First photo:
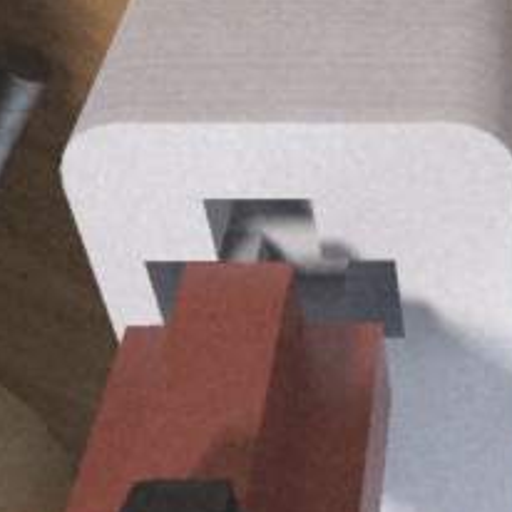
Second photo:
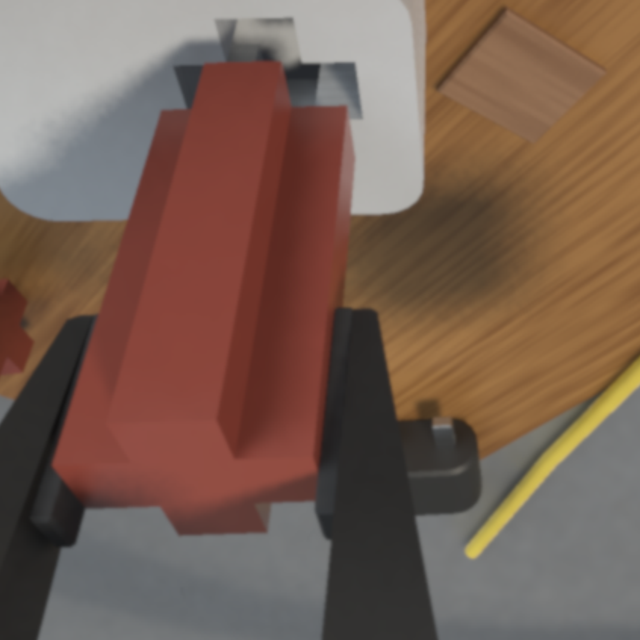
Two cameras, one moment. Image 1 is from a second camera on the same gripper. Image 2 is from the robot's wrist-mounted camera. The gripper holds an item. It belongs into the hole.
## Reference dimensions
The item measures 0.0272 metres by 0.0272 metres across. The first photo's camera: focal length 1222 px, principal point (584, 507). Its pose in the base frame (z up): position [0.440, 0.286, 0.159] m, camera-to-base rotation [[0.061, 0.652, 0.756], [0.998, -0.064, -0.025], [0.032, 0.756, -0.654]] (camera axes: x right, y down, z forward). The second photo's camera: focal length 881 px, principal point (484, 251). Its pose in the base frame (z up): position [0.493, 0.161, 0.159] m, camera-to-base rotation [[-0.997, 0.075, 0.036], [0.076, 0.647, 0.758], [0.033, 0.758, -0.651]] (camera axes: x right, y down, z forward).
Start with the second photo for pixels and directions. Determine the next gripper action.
It's lined up and straight, so guide it straight in.
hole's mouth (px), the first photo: (278, 300)
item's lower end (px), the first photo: (263, 361)
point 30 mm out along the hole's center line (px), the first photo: (239, 494)
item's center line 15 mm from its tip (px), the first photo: (243, 459)
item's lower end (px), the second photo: (261, 134)
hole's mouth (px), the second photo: (271, 93)
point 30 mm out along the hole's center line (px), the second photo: (243, 233)
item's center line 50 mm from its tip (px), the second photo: (206, 428)
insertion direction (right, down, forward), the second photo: [-0.03, -0.76, 0.65]
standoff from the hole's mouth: 10.3 mm
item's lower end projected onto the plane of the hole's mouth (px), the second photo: (270, 91)
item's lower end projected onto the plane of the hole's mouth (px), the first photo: (275, 301)
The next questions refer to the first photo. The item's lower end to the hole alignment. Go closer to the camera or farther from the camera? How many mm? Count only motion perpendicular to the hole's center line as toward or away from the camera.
closer, 0.2 mm
